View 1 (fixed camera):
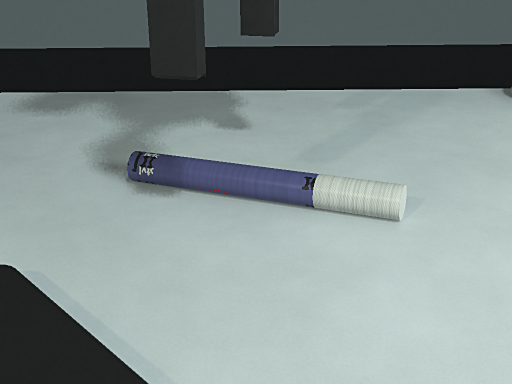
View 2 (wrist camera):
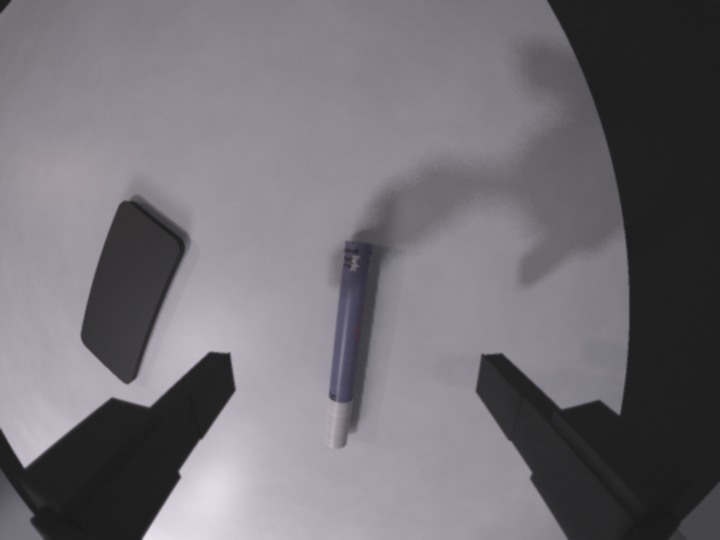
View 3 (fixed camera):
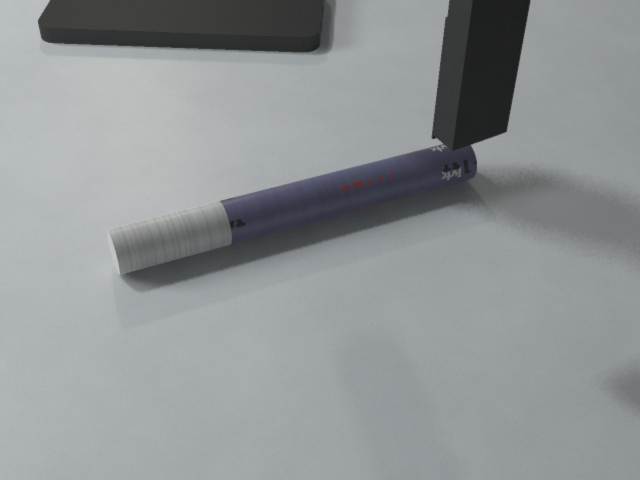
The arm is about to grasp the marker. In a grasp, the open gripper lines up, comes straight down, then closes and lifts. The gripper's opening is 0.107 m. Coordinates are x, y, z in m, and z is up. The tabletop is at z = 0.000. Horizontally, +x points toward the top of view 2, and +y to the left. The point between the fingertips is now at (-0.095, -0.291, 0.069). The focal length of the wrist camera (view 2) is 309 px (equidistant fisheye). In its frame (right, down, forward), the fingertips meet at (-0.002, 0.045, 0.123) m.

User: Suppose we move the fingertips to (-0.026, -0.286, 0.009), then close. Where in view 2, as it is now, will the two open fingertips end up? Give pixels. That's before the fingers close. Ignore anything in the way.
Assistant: (255, 213) and (439, 214)

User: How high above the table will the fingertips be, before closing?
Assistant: 0.009 m

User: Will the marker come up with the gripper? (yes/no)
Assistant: no

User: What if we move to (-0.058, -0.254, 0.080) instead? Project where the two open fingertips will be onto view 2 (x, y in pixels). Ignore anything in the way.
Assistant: (137, 290) and (400, 296)

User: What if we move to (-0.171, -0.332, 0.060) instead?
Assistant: (332, 482) and (512, 466)

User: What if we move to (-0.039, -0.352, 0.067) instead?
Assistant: (373, 237) and (594, 245)

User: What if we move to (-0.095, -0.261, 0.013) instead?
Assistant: (221, 327) and (394, 332)

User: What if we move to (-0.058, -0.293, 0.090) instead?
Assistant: (204, 300) and (515, 301)

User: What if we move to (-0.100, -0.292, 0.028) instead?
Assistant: (261, 346) and (451, 347)
